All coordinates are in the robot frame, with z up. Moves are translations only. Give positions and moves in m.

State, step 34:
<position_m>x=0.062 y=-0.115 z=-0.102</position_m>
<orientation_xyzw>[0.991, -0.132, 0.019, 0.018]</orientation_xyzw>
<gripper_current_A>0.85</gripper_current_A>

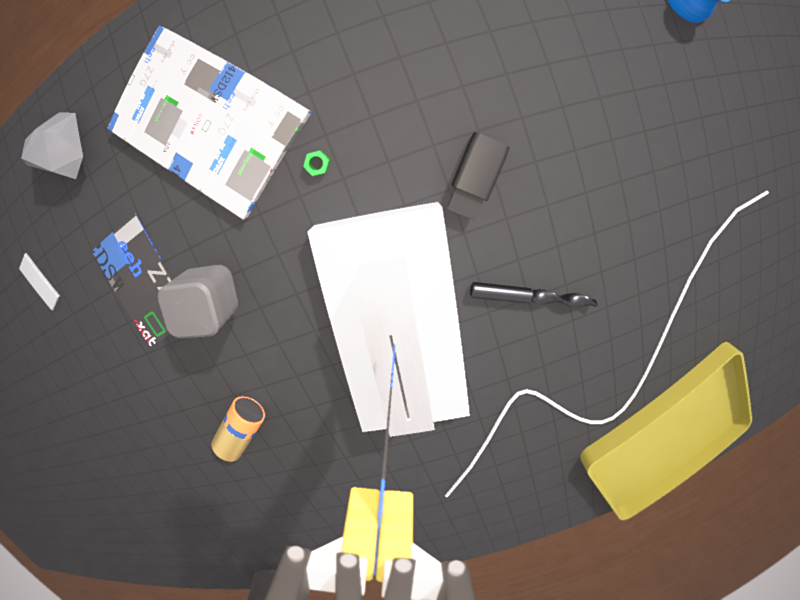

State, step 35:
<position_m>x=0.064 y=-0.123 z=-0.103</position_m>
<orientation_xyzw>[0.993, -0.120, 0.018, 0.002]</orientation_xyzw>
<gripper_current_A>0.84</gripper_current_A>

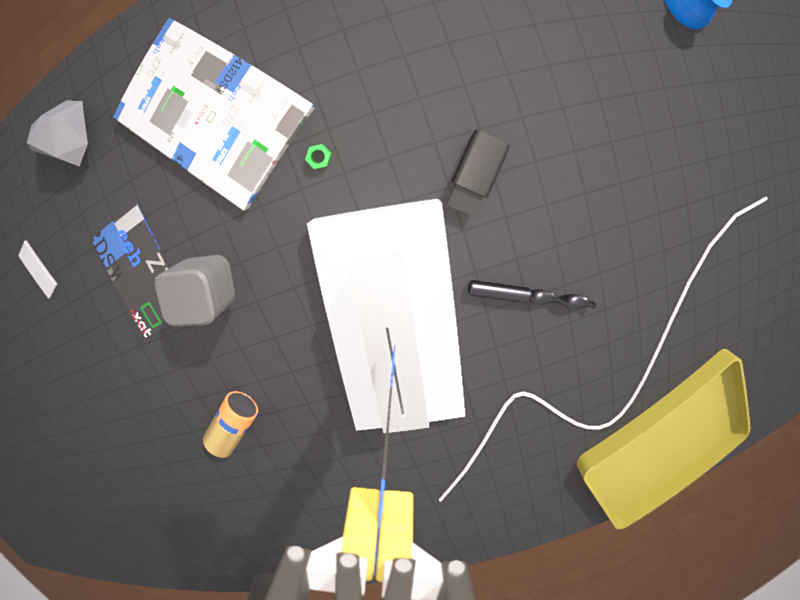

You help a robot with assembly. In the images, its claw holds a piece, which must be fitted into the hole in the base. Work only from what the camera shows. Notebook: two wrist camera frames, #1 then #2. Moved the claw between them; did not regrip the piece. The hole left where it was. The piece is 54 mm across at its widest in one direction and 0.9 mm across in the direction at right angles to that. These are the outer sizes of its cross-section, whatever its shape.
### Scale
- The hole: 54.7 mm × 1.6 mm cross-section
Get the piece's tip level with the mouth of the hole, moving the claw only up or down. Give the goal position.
x=0.064 y=-0.123 z=-0.119
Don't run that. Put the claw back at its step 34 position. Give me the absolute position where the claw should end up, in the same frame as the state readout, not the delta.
x=0.062 y=-0.115 z=-0.102
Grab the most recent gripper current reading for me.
0.84 A
